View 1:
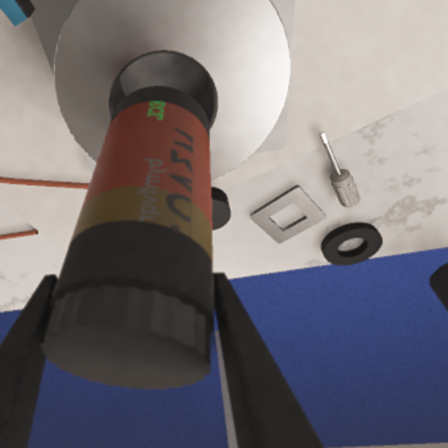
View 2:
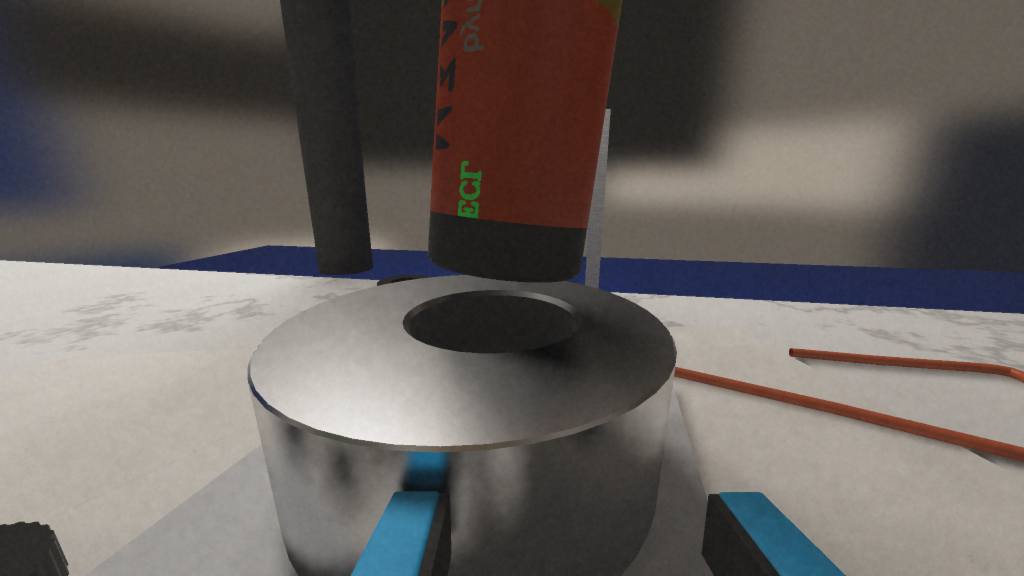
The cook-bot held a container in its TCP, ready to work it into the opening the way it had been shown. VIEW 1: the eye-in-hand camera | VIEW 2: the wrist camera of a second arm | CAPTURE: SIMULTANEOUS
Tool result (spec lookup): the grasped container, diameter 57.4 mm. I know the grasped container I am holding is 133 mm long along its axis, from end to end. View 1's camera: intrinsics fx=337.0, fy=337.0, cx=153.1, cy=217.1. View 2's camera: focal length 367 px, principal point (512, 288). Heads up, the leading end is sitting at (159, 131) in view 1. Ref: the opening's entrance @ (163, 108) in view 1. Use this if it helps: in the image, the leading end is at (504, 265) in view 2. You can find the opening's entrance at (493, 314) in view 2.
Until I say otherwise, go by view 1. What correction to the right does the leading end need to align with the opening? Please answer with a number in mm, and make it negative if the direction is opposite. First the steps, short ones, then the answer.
Leading end at (159, 131), opening at (163, 108)
Gap along the axis ≈ 18.1 mm
Pushed straight in, it lands at (160, 117)
Its miss has a component of 3.1 px to the left
Scale that way ≈ 1.61 px/mm
Offset = 3.1 / 1.61 = 1.9 mm
Answer: 1.9
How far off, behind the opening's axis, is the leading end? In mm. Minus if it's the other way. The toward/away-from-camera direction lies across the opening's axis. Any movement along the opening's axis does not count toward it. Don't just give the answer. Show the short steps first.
View 1: leading end at (159, 131), opening at (163, 108)
View 2: leading end at (504, 265), opening at (493, 314)
Let g be the gap along the axis, d the offset away from view 1's camera, and s the offset to the right in view 1
s ≈ -1.9 mm
In view 1 it looks 12.7 mm out along the axis: 0.41 g + 0.91 d + 0.01 s = 12.7
In view 2 it looks 18.4 mm out along the axis: 0.94 g + 0.3 d + 0.16 s = 18.4
Solving: g = 18.0 mm, d = 5.9 mm
Answer: 5.9
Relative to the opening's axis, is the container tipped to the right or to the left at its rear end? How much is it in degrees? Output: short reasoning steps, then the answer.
Leading end at (159, 131)
50 mm back along its center line: (151, 189)
If it were straight, that would be at (159, 182)
The difference has a component of 7.9 px to the left
At about 2.08 px/mm, that's 7.9 / 2.08 = 3.8 mm
Its rear end leans asin(3.8 / 50) = 4° that way, so its leading end points to the right
Answer: 4° left
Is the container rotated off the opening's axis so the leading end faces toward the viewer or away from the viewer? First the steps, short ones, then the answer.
If it were straight, the container would be seen about 28° from end-on
It's seen about 33° from end-on
Its rear end leans 33 - 28 = 5° away from the viewer, so its leading end points toward the viewer
Answer: Toward
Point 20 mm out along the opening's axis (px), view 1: (163, 123)
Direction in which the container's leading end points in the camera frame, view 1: [0.10, -0.73, 0.67]
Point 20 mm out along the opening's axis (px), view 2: (492, 263)
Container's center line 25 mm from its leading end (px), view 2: (511, 198)
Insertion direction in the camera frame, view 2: [0.00, 0.96, 0.28]
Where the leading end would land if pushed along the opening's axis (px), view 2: (504, 310)
